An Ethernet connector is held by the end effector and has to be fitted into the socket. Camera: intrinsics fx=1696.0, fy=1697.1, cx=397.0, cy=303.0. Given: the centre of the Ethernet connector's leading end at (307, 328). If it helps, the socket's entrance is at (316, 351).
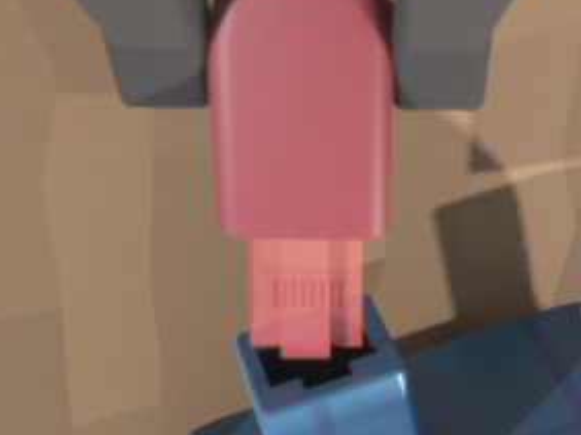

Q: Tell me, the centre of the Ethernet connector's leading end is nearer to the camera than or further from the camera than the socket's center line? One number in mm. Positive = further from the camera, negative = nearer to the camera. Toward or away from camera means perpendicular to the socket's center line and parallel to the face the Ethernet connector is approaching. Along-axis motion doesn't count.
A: 0.9
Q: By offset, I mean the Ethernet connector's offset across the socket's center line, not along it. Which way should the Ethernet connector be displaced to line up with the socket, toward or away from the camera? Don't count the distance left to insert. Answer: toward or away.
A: toward
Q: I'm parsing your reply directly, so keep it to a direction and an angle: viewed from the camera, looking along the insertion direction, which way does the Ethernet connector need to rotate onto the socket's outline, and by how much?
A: counterclockwise 16°
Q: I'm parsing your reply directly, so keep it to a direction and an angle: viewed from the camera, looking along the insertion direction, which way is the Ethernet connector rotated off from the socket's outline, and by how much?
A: clockwise 16°
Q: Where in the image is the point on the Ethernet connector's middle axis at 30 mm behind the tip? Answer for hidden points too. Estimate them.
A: (302, 74)
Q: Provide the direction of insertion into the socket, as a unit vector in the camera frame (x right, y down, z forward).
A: [0.18, 0.78, 0.60]
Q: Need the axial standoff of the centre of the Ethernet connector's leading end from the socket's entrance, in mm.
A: 2.5 mm
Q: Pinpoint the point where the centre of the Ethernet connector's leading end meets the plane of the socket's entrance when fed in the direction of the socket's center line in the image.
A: (312, 347)
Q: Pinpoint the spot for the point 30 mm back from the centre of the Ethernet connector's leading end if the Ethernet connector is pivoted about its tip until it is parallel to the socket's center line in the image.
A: (240, 86)
